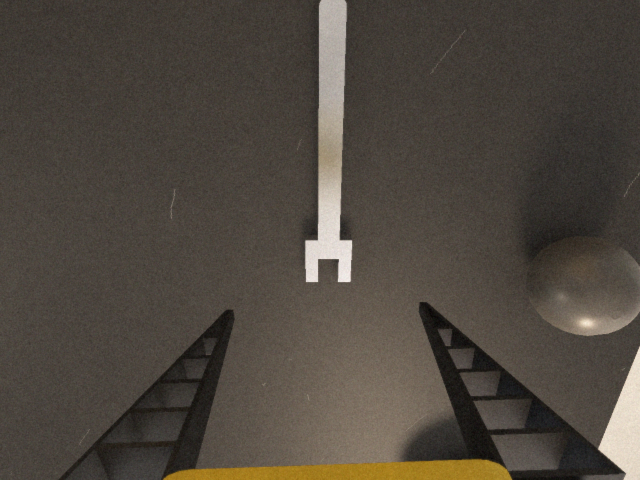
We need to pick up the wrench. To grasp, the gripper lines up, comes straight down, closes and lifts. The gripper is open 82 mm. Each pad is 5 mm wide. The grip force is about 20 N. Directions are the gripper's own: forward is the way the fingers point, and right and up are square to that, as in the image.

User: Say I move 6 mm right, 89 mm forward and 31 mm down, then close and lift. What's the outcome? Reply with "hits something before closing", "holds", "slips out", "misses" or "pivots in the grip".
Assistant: holds
